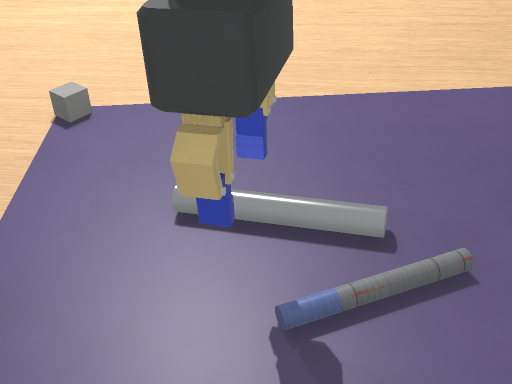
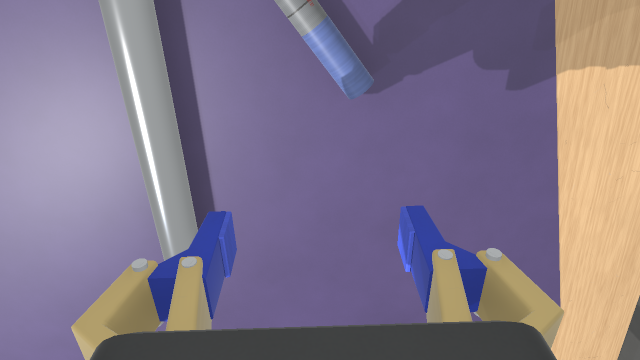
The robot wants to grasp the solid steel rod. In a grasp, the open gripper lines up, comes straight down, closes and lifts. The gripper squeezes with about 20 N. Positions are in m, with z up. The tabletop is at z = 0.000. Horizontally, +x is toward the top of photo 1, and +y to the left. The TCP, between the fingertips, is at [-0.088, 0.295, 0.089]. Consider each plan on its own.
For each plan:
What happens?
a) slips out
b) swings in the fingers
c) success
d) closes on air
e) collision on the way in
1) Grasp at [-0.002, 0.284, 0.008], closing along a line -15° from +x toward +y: c
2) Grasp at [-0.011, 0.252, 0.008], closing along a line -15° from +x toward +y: c
